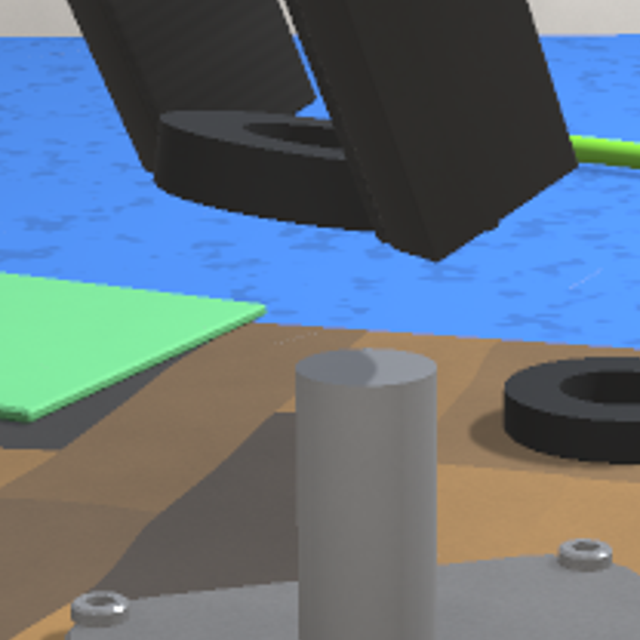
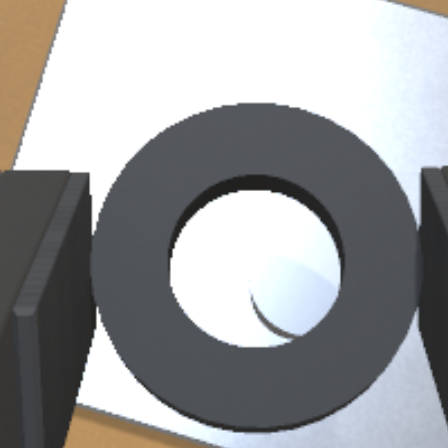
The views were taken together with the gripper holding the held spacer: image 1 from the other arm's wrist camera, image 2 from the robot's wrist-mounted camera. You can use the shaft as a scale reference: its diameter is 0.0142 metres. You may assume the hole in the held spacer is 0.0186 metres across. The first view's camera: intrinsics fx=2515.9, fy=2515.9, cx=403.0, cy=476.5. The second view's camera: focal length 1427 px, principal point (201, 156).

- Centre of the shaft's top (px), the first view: (366, 366)
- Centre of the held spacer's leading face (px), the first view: (326, 203)
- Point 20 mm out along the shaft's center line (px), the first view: (365, 169)
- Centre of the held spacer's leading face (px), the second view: (255, 272)
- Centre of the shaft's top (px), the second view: (307, 276)
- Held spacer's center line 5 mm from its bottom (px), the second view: (255, 262)
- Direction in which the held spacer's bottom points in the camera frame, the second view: [0.02, 0.28, 0.96]
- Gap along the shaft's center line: 15.6 mm
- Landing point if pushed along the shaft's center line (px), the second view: (255, 280)
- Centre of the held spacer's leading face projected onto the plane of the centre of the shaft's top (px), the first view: (328, 353)

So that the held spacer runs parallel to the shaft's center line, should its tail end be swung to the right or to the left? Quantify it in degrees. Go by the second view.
0.8° left

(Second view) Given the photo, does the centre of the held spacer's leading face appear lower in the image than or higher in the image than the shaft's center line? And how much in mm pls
0.4 mm lower

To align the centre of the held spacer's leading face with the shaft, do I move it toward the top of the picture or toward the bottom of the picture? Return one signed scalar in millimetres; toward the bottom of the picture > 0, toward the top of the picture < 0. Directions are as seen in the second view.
-0.4

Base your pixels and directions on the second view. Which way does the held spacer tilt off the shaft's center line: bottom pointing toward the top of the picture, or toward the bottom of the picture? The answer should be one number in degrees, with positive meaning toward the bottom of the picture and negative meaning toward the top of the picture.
8.4

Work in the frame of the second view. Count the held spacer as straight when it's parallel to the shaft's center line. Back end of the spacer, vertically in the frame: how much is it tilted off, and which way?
8.4°, up

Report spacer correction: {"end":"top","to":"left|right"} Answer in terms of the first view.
{"end":"top","to":"left"}

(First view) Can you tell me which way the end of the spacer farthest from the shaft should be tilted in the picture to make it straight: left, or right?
Left

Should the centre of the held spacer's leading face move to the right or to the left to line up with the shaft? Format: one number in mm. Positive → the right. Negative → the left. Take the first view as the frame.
3.8

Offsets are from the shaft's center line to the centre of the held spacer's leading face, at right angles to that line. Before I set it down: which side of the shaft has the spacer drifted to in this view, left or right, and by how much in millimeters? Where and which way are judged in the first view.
Left, 3.8 millimeters
